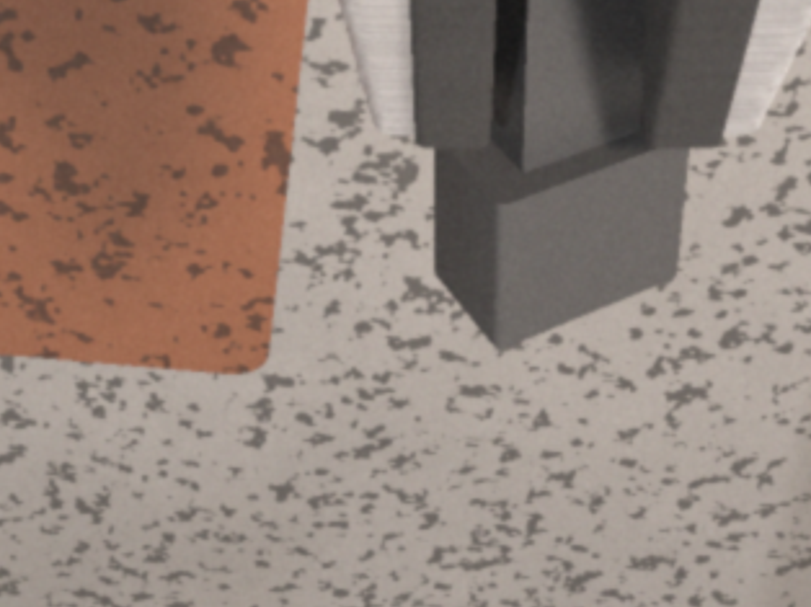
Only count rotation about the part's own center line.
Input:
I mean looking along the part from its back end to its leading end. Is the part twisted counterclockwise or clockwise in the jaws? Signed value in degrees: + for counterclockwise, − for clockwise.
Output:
29.5
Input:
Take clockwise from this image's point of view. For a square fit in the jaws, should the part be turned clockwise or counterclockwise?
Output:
clockwise
